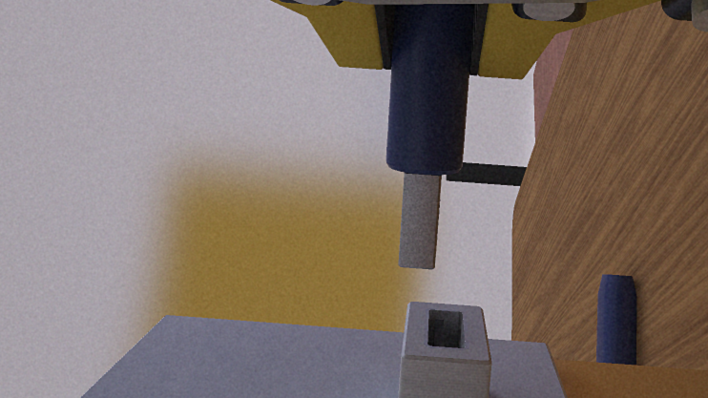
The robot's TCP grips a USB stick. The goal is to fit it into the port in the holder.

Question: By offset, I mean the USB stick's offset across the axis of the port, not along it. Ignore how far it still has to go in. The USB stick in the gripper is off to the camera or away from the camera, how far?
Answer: To the camera, 5.1 mm.
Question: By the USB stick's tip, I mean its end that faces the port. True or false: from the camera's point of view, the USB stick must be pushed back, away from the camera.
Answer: True
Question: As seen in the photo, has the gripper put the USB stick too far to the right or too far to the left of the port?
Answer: It has put it too far to the left.
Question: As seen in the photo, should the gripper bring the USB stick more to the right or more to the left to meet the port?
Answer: It should bring it more to the right.
